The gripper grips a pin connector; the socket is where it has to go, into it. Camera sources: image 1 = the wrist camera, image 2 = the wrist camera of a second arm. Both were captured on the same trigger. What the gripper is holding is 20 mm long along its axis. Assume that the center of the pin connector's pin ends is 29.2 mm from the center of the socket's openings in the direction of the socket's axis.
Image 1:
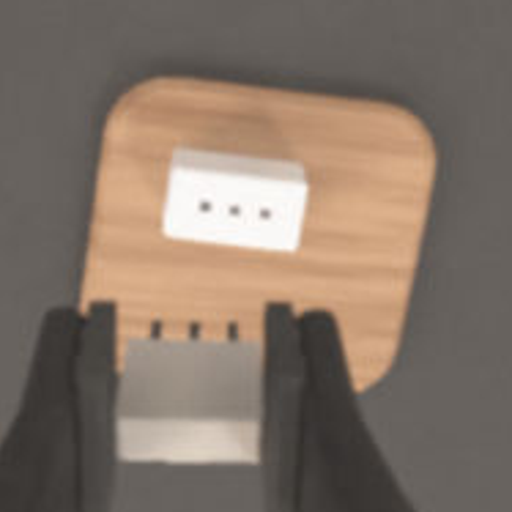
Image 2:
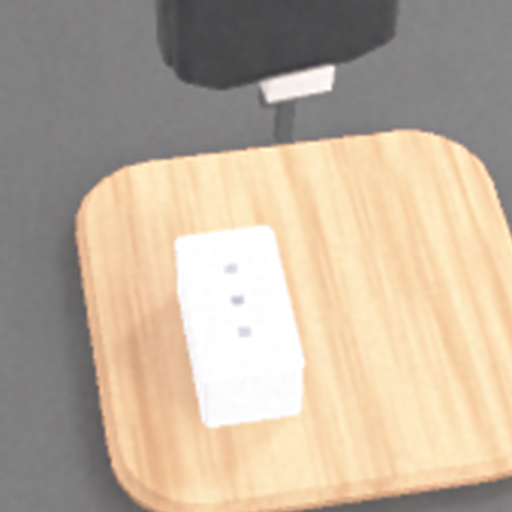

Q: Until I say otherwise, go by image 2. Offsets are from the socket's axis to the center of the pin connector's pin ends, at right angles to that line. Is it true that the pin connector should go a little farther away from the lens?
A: Yes
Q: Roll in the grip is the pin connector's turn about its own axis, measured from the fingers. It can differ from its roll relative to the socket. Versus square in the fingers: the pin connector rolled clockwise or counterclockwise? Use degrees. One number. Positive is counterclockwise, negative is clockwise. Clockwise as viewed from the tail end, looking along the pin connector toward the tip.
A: 0
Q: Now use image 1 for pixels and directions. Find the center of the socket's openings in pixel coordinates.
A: (235, 210)
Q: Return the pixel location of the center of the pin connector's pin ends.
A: (195, 325)
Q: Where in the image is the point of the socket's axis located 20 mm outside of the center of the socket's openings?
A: (242, 280)
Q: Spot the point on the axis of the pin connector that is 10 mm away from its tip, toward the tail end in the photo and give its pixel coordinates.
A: (191, 379)
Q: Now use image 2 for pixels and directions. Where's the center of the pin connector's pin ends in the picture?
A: (267, 102)
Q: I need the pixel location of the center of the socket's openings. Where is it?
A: (237, 298)
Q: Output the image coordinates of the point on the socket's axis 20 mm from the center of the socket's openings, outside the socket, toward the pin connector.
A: (237, 143)
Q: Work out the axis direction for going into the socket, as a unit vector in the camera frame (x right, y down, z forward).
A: [-0.04, 0.60, 0.80]
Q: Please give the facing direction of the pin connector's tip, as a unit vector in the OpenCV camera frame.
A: [-0.08, 0.59, 0.80]
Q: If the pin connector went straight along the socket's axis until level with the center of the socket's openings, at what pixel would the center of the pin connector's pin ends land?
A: (262, 339)
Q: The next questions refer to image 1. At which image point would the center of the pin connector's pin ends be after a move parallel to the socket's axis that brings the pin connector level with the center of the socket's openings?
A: (193, 216)
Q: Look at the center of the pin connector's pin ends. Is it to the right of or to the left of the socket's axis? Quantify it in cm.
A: 0.48 cm left
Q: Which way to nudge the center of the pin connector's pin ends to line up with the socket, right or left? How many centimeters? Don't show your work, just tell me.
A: 0.48 cm right
